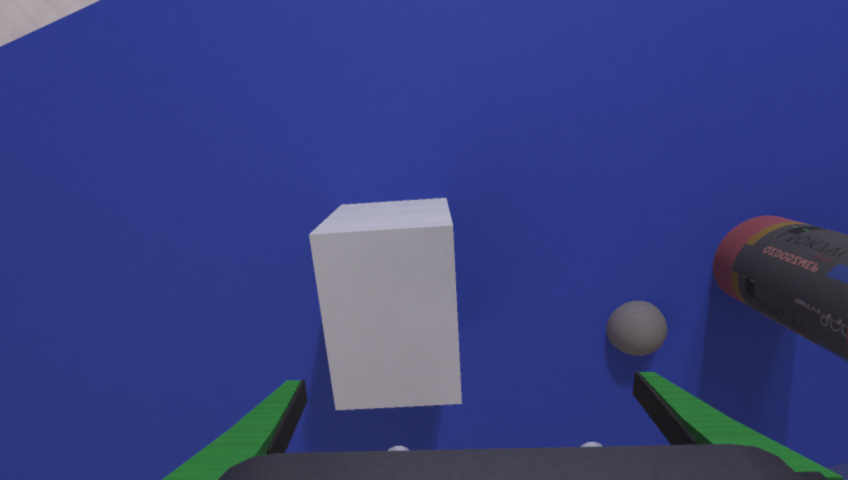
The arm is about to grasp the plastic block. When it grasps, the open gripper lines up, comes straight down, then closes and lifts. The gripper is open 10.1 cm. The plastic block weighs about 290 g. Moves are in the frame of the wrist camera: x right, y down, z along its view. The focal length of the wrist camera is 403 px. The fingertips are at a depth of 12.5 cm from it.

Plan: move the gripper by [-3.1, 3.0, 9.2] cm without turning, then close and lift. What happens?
A finger catches its edge, and pushes it aside.
